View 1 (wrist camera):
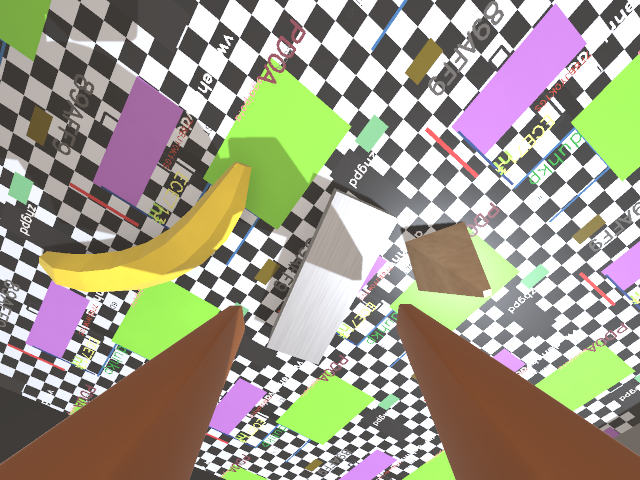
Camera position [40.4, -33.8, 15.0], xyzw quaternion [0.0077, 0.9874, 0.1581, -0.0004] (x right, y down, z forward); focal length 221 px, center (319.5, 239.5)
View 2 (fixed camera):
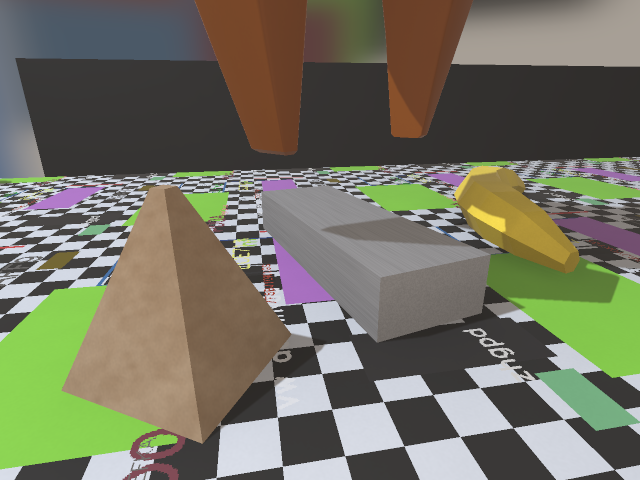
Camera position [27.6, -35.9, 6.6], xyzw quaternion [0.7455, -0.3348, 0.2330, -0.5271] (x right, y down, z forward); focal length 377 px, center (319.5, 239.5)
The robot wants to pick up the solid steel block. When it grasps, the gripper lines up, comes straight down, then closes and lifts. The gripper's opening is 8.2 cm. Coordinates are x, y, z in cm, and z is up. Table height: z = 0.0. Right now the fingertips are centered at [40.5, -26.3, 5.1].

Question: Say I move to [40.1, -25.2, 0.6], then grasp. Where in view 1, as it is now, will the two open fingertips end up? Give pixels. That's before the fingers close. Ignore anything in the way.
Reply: [270, 290] and [380, 289]

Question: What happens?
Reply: It swings in the fingers, since they grip too far from its center of mass.
